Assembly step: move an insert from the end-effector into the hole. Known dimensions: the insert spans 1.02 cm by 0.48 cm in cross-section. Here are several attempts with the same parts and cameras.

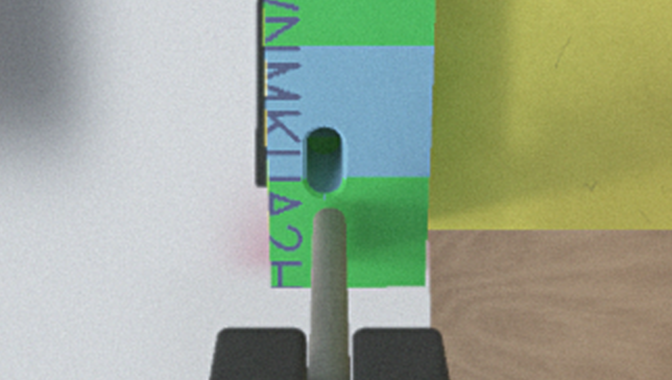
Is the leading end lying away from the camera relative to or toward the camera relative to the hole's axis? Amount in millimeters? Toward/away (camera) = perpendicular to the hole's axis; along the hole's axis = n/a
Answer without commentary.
11.1 mm away
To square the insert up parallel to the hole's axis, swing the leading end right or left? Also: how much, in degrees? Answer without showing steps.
0°
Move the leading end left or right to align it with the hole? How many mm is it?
0.5 mm left
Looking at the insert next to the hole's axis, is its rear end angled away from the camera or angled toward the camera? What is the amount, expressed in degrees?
0°
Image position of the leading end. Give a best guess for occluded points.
[329, 238]
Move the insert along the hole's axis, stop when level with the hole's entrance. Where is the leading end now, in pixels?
[329, 229]

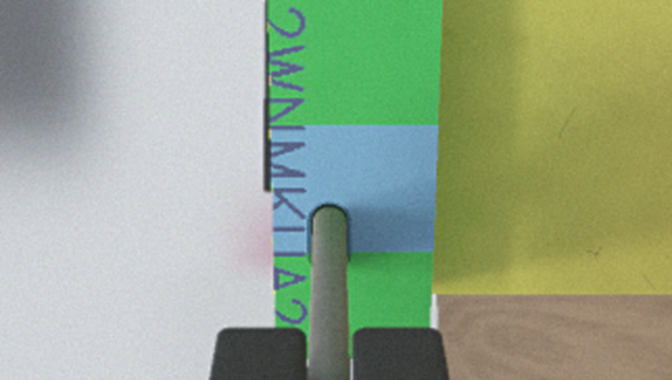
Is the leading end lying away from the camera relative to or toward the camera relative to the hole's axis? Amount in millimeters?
0.0 mm
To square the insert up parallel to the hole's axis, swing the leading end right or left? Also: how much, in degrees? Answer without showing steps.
0°
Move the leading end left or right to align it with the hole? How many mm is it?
0.0 mm
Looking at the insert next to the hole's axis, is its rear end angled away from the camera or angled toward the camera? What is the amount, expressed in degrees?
0°
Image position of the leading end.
[329, 238]
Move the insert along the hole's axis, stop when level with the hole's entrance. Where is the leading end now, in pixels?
[329, 237]

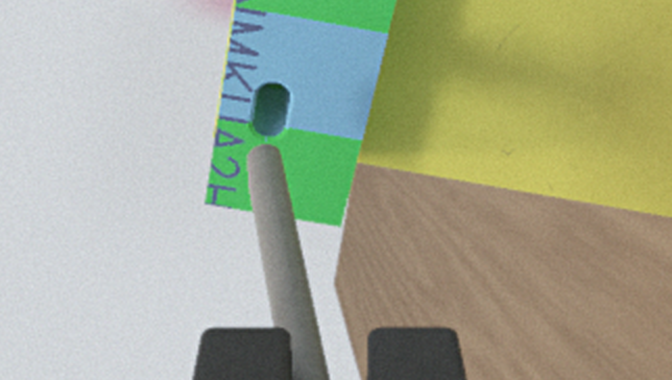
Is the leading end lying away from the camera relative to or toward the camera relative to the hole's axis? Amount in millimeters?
4.8 mm toward
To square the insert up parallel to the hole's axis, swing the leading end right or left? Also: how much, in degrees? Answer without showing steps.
13° right
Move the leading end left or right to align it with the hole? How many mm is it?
0.5 mm left
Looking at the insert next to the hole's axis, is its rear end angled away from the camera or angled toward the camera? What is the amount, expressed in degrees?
3° away
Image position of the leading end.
[264, 171]
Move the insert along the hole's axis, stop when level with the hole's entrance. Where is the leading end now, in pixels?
[277, 87]

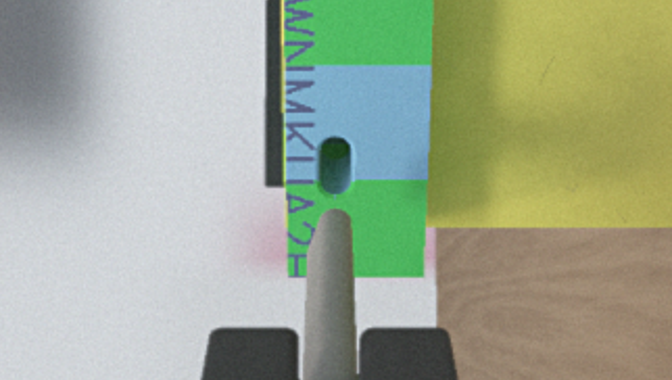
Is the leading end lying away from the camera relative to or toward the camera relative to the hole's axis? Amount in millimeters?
1.1 mm away
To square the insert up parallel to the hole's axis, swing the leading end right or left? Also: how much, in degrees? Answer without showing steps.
0°
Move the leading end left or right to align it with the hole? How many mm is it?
1.1 mm right
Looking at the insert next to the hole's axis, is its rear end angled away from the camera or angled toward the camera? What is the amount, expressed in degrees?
0°
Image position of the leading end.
[329, 238]
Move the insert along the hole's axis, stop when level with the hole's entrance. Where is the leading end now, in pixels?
[329, 173]

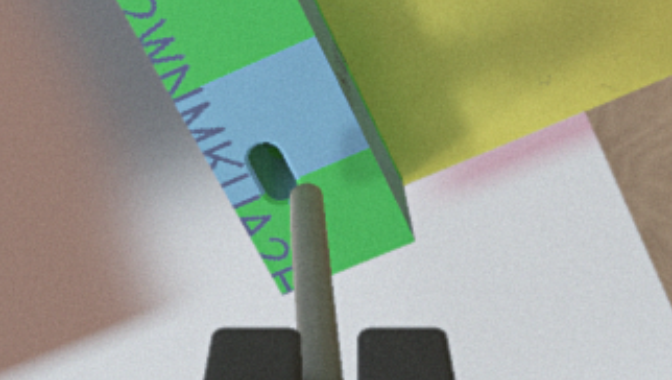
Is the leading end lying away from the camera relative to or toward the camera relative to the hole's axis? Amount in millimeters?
0.1 mm away
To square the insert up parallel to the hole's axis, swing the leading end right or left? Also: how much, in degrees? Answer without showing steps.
2° right
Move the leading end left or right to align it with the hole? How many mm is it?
5.1 mm left
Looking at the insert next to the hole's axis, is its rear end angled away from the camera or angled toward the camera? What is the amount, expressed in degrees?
3° away
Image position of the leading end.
[306, 212]
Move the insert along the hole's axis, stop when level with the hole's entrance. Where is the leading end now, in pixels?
[305, 174]
